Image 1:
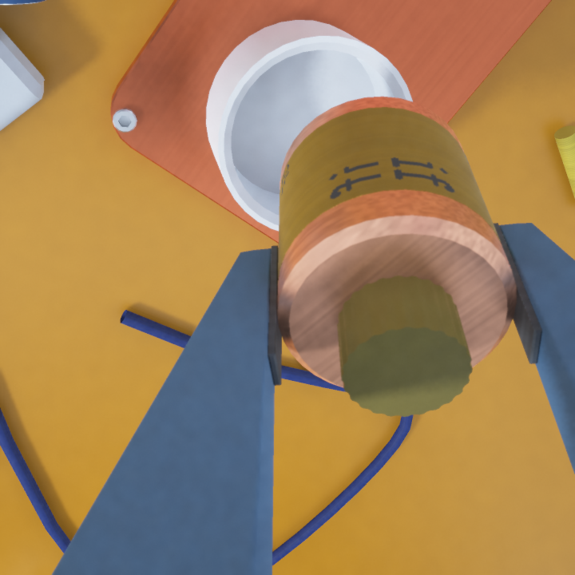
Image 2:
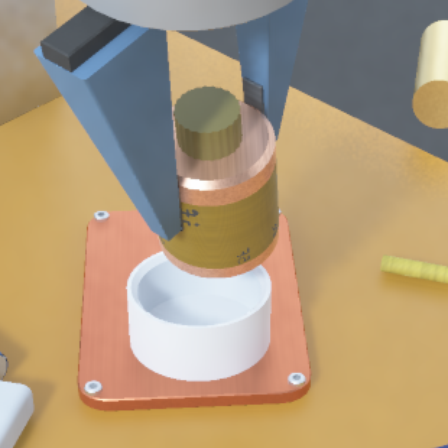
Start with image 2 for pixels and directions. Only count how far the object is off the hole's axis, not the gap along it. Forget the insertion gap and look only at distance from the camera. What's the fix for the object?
Move it toward the camera.
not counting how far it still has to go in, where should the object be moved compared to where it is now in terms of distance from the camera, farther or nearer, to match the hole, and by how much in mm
nearer, 2.4 mm
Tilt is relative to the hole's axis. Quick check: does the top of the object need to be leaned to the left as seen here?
No.
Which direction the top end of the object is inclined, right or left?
It is inclined to the left.
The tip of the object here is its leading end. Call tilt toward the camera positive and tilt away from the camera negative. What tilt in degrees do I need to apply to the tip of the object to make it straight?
+16°
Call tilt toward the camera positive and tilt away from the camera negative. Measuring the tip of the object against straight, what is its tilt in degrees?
-16°
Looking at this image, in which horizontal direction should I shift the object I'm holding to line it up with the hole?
To the left.
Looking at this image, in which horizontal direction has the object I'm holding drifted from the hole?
To the right.
